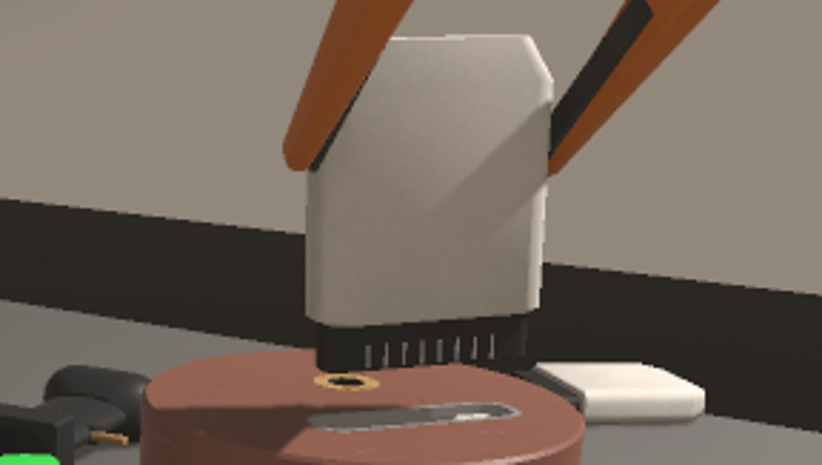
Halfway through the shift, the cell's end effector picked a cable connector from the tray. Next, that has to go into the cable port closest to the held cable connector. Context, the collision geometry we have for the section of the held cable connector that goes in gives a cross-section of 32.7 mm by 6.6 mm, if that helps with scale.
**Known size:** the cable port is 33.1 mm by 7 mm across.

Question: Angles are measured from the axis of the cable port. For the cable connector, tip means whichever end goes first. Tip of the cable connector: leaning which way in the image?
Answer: Right
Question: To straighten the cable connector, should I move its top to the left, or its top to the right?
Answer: Top to the right
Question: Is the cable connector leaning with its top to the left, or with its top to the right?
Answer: Top to the left
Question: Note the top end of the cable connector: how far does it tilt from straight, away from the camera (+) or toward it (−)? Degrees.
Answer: -2°
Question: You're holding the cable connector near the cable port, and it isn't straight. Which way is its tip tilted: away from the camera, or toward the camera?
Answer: away
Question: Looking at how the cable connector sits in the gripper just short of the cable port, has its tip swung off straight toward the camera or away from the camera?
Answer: Its tip has swung 2° away from the camera.
